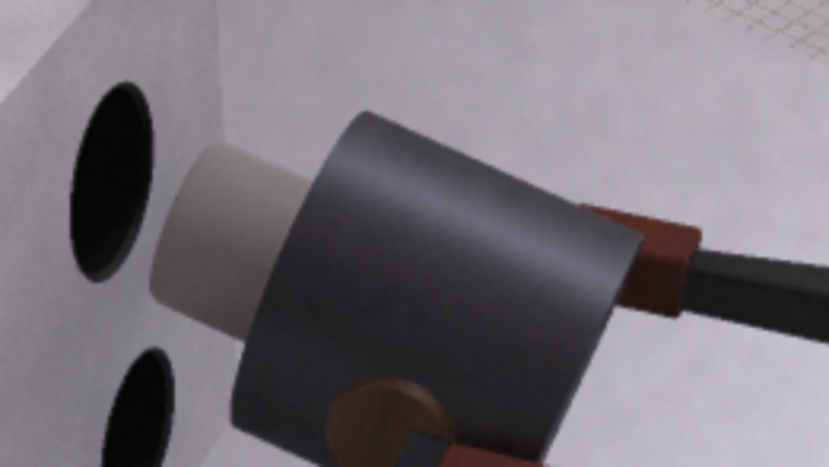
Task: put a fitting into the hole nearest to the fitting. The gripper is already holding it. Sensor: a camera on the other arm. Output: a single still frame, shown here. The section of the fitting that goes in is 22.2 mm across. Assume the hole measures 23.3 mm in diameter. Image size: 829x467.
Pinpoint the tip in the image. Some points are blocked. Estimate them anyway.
(185, 219)

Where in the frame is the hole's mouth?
(113, 183)

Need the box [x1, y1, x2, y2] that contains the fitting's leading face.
[149, 141, 220, 296]

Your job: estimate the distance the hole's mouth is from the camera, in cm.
28.1 cm

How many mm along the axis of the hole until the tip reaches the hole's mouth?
9 mm

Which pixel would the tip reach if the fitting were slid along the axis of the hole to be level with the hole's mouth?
(122, 205)

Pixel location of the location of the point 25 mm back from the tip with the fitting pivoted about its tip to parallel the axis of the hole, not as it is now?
(366, 260)

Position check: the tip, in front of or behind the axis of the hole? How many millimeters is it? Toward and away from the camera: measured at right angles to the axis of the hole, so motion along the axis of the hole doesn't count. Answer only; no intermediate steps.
4 mm behind

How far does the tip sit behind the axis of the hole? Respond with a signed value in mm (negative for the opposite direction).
4

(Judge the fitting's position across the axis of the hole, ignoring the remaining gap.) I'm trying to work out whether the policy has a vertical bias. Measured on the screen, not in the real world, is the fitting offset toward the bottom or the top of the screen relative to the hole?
Bottom

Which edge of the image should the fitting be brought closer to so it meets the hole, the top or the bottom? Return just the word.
top

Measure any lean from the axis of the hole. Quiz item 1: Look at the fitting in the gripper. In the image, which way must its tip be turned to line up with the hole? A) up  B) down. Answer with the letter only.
B

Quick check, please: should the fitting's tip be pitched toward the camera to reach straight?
No

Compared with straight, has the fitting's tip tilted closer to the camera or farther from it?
Closer to the camera.
